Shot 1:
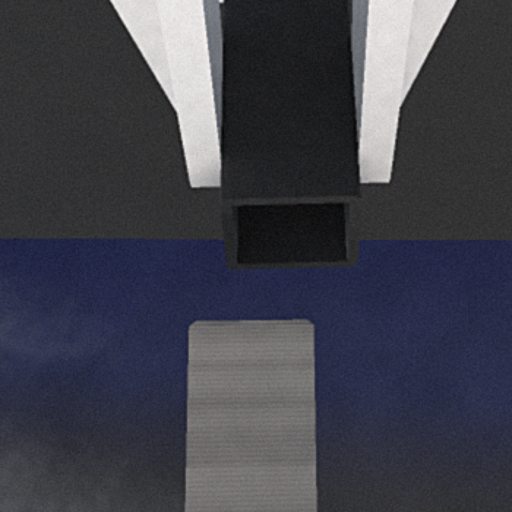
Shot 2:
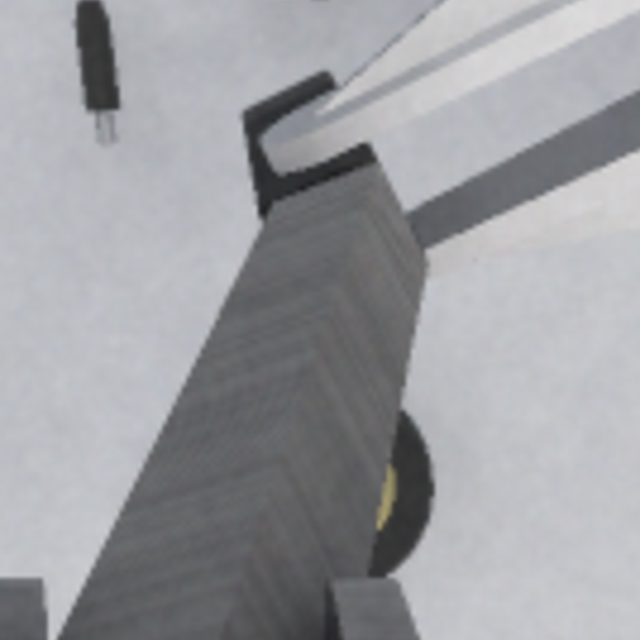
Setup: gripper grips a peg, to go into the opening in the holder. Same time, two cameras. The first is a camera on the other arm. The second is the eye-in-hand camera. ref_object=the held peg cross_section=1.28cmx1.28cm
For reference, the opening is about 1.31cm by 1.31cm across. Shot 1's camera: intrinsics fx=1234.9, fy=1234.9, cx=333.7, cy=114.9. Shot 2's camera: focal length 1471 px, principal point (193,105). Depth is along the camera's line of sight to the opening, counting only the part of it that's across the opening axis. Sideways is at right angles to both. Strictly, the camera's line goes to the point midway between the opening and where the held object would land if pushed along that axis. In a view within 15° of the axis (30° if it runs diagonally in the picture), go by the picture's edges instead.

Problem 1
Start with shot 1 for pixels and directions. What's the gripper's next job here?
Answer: Tilt the peg's tail end 15° towards the camera, pivoting on its tip. Move the peg 4.5 mm right and 1.6 mm away from the camera. Then guide it straight in.
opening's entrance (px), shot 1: (291,234)
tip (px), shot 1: (252,332)
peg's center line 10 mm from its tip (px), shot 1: (252,426)
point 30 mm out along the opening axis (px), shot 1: (297,489)
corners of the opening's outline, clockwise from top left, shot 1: (231,205), (349,202), (347,261), (237,264)
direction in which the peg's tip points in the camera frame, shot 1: [-0.02, -0.93, 0.37]
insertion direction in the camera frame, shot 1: [-0.04, -0.80, 0.59]
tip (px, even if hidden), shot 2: (351,230)
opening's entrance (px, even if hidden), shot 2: (343,237)
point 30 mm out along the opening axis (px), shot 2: (374,323)
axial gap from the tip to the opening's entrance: 13.1 mm
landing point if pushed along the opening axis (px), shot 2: (339,199)
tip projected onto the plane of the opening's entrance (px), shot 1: (252,227)
